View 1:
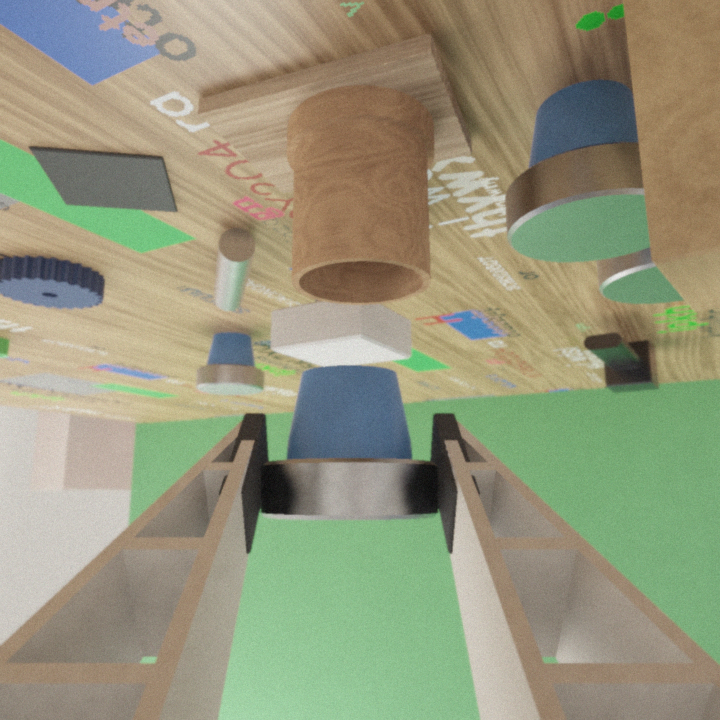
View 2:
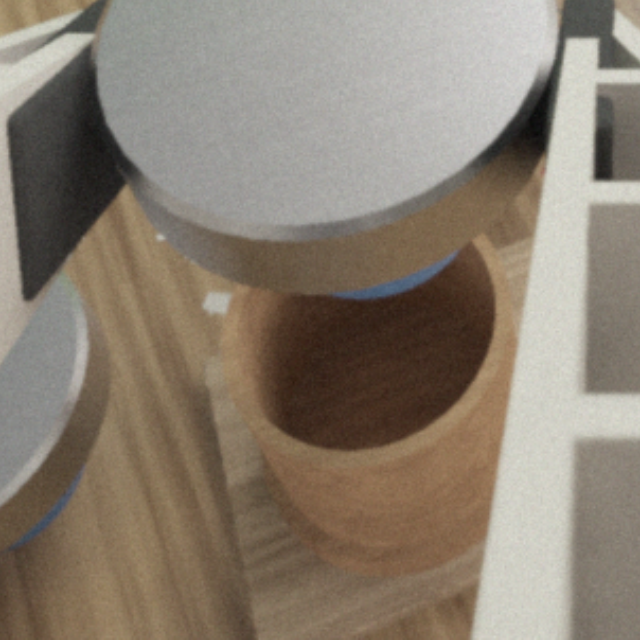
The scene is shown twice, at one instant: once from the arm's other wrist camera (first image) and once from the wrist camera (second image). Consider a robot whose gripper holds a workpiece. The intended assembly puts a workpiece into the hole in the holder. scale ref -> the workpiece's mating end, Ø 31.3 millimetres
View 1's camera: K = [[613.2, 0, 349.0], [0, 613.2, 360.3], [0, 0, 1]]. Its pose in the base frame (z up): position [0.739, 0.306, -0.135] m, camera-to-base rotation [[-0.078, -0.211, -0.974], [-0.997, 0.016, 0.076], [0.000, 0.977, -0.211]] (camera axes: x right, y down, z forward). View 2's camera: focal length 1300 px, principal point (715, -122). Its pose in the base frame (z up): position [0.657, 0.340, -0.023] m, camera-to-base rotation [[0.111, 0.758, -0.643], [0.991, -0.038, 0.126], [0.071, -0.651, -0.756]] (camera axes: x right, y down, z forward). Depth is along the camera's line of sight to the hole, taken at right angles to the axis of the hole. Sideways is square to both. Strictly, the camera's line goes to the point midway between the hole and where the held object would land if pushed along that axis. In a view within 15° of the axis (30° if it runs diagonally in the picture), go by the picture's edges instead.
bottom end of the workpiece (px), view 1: (349, 374)
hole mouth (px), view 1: (361, 284)
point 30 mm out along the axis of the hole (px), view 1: (361, 398)
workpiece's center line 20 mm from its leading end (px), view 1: (349, 452)
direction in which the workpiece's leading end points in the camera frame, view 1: [0.00, -0.98, 0.21]
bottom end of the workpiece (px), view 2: (375, 196)
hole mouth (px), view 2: (368, 319)
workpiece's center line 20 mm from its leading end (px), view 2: (351, 108)
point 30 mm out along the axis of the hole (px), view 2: (332, 211)
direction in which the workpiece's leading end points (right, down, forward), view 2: [-0.07, 0.65, 0.75]
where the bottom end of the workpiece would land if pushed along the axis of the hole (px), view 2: (397, 278)
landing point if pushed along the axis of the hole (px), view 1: (349, 290)

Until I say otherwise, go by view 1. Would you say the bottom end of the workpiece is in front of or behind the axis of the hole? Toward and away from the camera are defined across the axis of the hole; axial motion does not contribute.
behind

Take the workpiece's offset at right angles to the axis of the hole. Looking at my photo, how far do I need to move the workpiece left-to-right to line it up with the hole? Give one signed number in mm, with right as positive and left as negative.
+3.1 mm

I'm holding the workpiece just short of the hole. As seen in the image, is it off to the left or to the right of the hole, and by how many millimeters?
To the left, 3.1 mm

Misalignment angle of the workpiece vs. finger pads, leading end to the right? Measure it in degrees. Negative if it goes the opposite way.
0
